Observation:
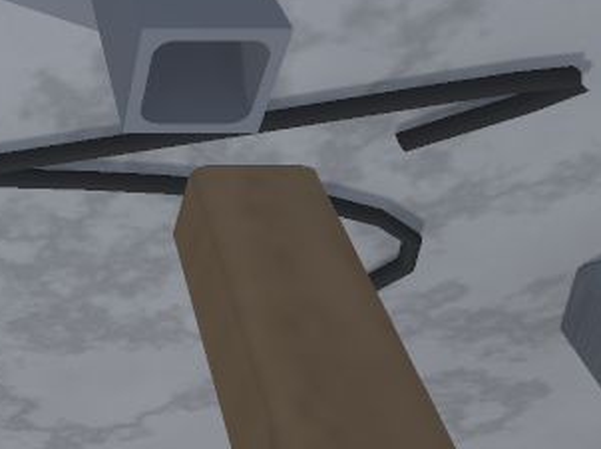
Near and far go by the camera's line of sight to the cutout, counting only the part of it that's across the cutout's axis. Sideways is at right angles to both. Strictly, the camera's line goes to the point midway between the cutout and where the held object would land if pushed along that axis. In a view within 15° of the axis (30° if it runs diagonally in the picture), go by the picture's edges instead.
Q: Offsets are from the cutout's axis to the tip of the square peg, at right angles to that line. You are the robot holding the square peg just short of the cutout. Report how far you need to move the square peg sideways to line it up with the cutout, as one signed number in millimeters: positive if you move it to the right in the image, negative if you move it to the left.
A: +0.8 mm
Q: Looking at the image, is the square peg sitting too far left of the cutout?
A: Yes
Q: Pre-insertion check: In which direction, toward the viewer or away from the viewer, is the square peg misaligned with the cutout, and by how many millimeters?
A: Toward the viewer, 0.8 mm
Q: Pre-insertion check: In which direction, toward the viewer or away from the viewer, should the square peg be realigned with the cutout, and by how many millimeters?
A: Away from the viewer, 0.8 mm
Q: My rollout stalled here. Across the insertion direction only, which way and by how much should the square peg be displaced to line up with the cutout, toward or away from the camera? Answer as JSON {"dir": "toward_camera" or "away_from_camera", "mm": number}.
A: {"dir": "away_from_camera", "mm": 0.8}
